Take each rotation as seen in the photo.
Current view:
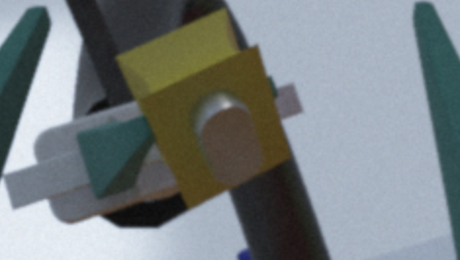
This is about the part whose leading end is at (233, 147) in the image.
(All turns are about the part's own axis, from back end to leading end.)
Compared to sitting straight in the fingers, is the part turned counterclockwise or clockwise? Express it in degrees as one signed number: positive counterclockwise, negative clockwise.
11
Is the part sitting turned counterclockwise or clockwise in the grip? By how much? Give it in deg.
Counterclockwise, 11°
